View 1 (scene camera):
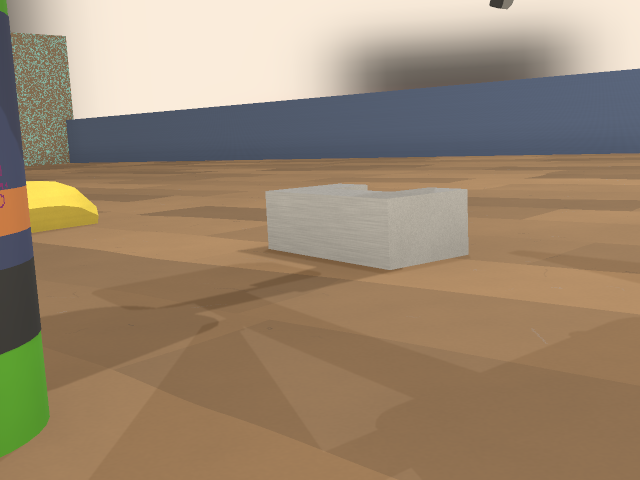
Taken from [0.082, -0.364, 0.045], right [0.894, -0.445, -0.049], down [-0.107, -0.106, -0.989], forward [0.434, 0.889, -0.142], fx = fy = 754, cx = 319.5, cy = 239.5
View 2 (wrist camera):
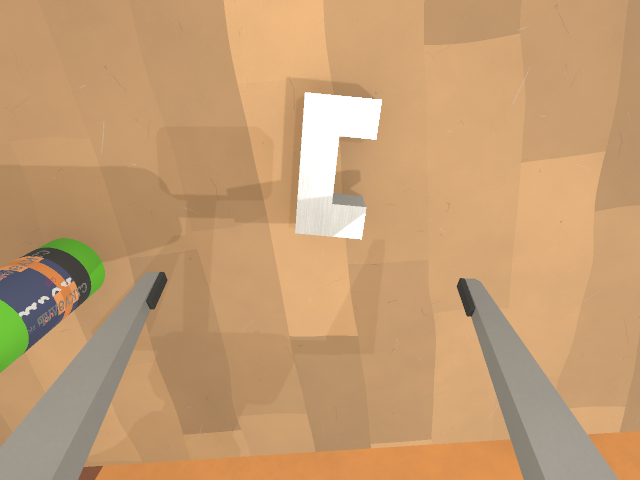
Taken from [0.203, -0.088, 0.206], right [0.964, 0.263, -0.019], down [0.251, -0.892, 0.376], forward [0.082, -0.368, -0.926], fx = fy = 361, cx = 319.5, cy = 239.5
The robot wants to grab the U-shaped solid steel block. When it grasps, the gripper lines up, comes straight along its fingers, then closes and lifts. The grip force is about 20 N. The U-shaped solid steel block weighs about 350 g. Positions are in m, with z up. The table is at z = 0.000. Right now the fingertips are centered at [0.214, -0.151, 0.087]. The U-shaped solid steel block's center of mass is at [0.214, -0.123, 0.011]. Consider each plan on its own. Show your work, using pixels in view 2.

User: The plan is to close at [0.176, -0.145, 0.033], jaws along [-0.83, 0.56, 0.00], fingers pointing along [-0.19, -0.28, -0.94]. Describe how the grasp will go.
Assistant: Open fingertips: [158, 109] and [314, 273]
Their height above the table: 0.033 m
Way in: clear.
Between the pads: nothing. They close 0.029 m to the side of it.
Answer: The fingers miss it, and close on air.

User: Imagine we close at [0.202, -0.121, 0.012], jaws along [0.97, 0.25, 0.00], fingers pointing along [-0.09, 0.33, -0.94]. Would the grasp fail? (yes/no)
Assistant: Open fingertips: [207, 156] and [412, 159]
Their height above the table: 0.012 m
Way in: clear.
The fingers overlap it by 0.012 m from their tips.
Width at the pads: 0.018 m
Once gripped, the pads press on it head-on.
Weight: about 350 g
Center of mass: [329, 166]
The pads can hold that.
Answer: no

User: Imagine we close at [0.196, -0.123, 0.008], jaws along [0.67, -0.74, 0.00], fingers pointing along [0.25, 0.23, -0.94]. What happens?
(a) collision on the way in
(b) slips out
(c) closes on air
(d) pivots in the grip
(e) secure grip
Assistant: Open fingertips: [246, 57] and [340, 241]
Their height above the table: 0.008 m
Way in: clear.
The fingers overlap it by 0.016 m from their tips.
They meet a corner or a slope.
That's too steep for friction to hold.
Answer: b
